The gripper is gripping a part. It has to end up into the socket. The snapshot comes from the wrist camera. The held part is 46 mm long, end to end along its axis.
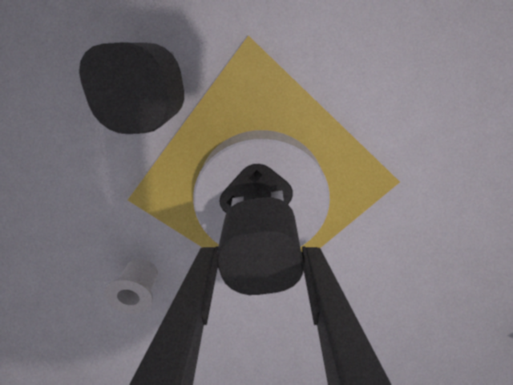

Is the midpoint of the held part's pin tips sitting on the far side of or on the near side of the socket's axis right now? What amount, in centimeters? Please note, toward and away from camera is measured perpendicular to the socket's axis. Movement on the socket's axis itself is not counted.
0.29 cm to the far side

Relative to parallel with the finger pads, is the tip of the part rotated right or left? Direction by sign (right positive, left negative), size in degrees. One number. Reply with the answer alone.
0.5

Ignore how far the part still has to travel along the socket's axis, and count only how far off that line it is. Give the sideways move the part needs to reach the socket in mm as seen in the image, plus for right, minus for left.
-3.1 mm

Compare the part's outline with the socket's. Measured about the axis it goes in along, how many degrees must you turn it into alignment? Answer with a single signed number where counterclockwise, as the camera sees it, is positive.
+38.9 degrees

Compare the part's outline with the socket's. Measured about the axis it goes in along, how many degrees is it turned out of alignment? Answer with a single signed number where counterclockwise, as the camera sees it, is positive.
-38.9 degrees
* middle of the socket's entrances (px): (255, 198)
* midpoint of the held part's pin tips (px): (260, 210)
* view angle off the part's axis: 32.4 degrees
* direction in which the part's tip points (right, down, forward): [0.01, -0.47, 0.88]
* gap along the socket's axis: 0.99 cm
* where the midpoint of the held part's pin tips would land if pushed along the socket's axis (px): (260, 202)
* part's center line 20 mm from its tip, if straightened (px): (261, 231)
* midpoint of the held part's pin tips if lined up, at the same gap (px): (255, 206)
